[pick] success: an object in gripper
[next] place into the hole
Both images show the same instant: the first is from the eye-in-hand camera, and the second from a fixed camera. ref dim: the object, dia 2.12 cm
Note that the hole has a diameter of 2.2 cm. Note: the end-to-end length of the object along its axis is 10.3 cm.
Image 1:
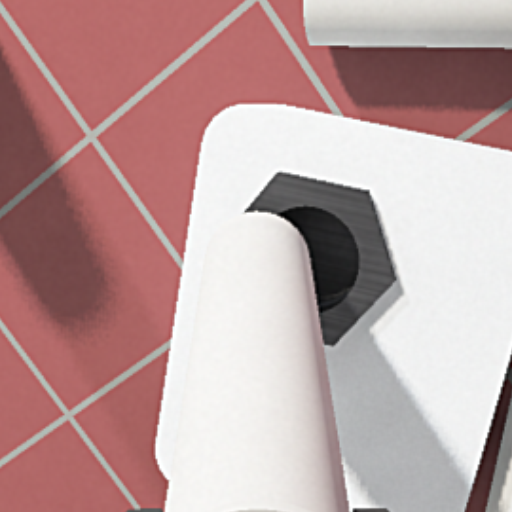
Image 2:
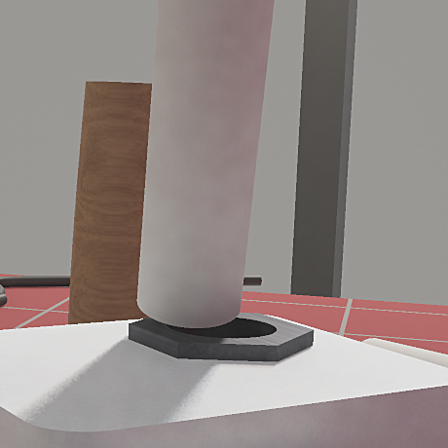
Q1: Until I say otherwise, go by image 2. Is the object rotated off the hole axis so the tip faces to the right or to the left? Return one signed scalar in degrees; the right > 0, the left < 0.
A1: -3
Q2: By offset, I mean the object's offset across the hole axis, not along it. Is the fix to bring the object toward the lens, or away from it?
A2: Toward the lens, 6.4 mm.
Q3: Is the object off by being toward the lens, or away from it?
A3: Away from the lens, 6.4 mm.
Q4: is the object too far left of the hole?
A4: yes
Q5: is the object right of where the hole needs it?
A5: no
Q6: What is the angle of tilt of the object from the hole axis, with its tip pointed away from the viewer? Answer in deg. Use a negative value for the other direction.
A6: 16
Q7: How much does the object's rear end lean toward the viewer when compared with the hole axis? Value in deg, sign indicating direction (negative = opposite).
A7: 16
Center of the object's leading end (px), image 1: (257, 263)
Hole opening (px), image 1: (305, 261)
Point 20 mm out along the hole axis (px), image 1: (285, 278)
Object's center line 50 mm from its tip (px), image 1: (257, 369)
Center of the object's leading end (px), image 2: (188, 303)
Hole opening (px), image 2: (221, 326)
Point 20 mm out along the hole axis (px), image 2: (226, 226)
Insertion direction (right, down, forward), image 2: [-0.04, 0.99, 0.12]
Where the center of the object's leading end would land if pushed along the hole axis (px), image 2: (188, 318)
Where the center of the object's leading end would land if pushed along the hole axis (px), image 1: (260, 261)
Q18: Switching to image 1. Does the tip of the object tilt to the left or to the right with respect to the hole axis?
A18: Left
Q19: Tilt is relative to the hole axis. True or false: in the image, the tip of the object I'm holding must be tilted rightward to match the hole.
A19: True
